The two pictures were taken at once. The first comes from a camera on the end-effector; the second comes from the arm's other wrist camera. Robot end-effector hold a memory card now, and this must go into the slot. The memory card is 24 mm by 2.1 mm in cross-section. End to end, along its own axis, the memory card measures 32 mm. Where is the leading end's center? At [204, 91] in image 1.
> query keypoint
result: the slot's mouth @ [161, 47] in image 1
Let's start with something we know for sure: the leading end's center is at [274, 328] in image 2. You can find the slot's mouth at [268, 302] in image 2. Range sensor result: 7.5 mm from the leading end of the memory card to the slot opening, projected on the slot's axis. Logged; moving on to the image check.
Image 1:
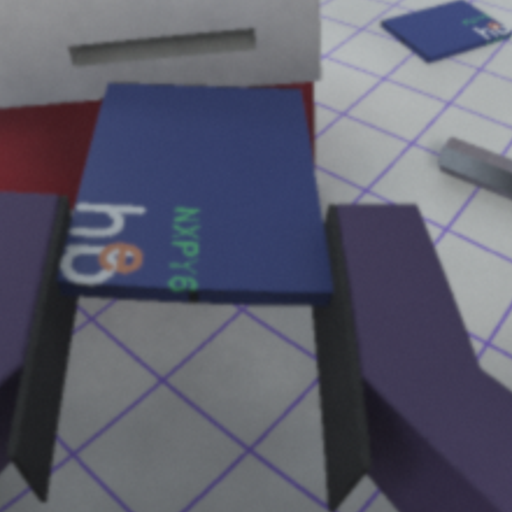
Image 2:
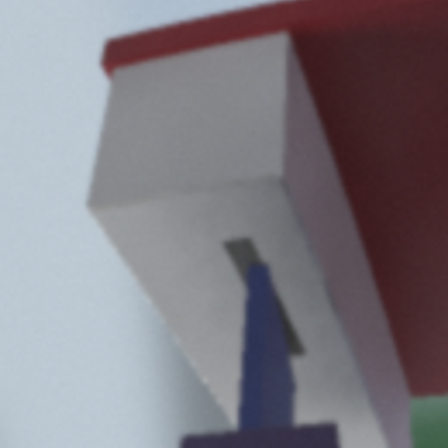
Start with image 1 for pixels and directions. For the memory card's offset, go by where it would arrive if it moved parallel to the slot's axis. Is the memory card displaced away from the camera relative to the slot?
Yes
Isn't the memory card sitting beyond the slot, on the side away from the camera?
Yes
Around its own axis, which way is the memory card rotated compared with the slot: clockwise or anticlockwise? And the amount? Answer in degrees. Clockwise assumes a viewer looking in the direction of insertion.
Clockwise, 8.2°
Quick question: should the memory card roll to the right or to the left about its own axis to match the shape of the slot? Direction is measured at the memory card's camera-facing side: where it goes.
Left
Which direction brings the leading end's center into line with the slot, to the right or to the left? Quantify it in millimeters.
Left, 6.1 mm
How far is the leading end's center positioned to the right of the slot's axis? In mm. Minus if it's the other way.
6.1
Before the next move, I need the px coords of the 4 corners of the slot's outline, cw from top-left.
[67, 46], [254, 28], [256, 49], [73, 66]
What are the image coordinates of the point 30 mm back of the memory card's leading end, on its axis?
[195, 280]
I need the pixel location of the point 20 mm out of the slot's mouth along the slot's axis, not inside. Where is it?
[146, 140]
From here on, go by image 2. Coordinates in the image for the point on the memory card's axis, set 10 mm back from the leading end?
[270, 408]
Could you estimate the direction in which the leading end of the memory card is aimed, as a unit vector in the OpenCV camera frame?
[0.07, -0.90, 0.43]
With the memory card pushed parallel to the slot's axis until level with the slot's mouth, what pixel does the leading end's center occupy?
[276, 272]
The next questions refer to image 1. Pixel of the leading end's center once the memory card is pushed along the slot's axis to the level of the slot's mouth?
[205, 60]
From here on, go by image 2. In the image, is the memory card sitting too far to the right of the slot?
Yes
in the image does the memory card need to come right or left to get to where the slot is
left
